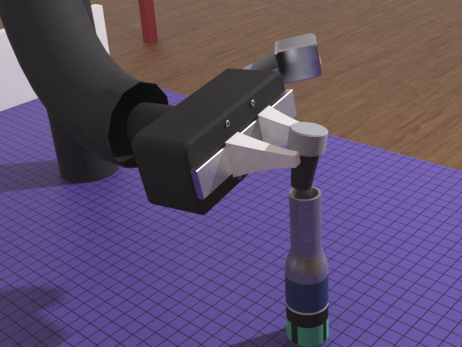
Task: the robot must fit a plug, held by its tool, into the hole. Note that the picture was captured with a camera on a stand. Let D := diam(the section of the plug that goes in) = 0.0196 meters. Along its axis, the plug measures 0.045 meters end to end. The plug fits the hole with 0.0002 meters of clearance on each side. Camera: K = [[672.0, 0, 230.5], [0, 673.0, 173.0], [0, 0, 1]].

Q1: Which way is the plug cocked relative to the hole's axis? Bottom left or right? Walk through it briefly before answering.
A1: Bottom at (301, 185)
30 mm back along its center line: (306, 147)
If it were straight, that would be at (300, 148)
The difference has a component of 5.9 px right
At about 1.42 px/mm, that's 5.9 / 1.42 = 4.2 mm
Its tail end leans asin(4.2 / 30) = 8° that way, so its bottom points left
Answer: left
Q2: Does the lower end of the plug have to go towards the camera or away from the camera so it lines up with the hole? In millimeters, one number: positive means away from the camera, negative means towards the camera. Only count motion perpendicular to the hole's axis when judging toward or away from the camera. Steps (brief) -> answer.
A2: Bottom at (301, 185), hole at (304, 192)
Gap along the axis ≈ 7.5 mm
Pushed straight in, it lands at (301, 194)
Its miss has a component of 1.8 px towards the camera
Scale that way ≈ 0.66 px/mm
Offset = 1.8 / 0.66 = 2.7 mm
Answer: +2.7
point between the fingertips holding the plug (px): (309, 148)
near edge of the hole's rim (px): (305, 199)
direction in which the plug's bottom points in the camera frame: [-0.08, 0.91, 0.41]
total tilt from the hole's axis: 9 degrees
